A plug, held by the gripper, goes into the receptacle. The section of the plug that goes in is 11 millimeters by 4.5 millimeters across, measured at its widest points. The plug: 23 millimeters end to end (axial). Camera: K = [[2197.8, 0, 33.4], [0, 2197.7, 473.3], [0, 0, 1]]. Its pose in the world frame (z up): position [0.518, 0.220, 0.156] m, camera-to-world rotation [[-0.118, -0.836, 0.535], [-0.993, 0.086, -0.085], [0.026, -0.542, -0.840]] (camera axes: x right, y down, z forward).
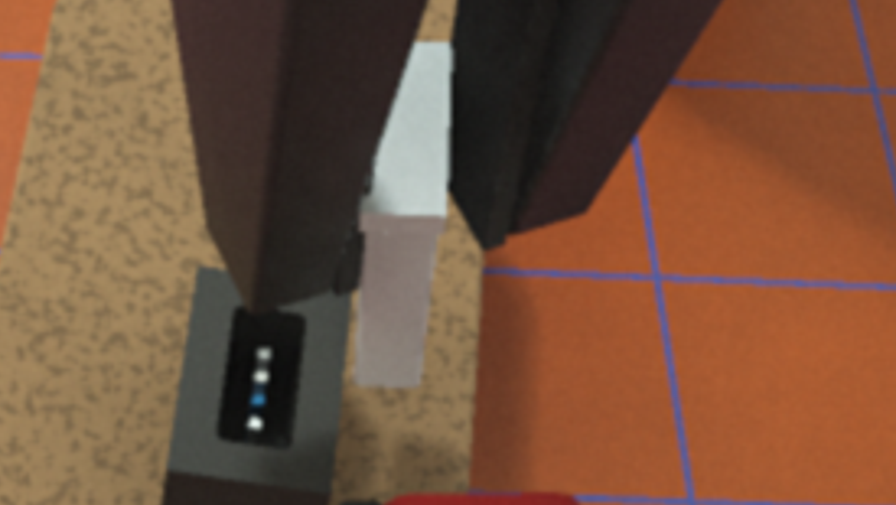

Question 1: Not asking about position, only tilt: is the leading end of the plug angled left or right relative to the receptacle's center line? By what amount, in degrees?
right, 5°

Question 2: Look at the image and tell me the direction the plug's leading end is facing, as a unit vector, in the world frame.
[0.10, -0.14, -0.99]

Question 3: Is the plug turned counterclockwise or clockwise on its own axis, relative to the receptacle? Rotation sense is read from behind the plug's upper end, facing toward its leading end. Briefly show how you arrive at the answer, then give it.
Across its leading end, its midline runs from [356, 317] to [422, 320]
Matched to the receptacle, that would run from [356, 316] to [422, 322]
So it's rolled about 3° counterclockwise
So: counterclockwise

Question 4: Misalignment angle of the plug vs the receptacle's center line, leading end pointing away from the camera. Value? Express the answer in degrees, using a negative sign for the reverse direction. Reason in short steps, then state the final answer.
If it were straight, the plug would be seen about 38° from end-on
It's seen about 30° from end-on
Its upper end leans 38 - 30 = 8° toward the camera, so its leading end points away from the camera
So: 8

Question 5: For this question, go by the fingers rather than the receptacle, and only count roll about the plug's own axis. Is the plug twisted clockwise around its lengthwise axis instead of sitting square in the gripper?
yes

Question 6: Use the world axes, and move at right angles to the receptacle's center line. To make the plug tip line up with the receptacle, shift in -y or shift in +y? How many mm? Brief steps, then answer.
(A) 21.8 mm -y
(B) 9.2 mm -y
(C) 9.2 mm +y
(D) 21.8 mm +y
Move right ≈ -7.6 mm, along [-0.36, -0.93, 0.00]
Move away from the camera ≈ -5.8 mm, along [0.93, -0.36, 0.00]
y: -7.6 × -0.93 + -5.8 × -0.36 = 9.2 mm
So: C

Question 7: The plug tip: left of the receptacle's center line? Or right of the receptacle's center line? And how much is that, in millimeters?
right, 7.6 mm

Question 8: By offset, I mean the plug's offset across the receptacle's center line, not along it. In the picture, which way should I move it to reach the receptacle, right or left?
left

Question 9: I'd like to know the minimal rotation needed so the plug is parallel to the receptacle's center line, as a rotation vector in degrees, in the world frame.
[8, 6, 0]

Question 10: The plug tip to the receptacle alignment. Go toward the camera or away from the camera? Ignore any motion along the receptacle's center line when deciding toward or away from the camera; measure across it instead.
toward

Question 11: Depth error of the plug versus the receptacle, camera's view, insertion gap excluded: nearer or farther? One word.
farther

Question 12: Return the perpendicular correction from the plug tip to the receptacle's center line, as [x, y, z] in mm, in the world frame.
[-2.6, 9.2, 0.0]

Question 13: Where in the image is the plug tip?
[389, 319]

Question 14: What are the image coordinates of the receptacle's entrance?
[262, 375]

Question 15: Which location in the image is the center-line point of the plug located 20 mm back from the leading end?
[403, 156]

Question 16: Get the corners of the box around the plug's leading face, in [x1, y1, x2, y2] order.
[353, 250, 424, 390]

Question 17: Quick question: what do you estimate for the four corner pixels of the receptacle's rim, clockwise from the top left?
[234, 303], [308, 314], [291, 451], [214, 439]

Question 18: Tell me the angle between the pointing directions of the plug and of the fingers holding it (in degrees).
7°

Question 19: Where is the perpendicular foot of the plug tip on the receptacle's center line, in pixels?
[265, 360]

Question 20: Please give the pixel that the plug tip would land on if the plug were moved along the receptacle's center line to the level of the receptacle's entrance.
[385, 335]
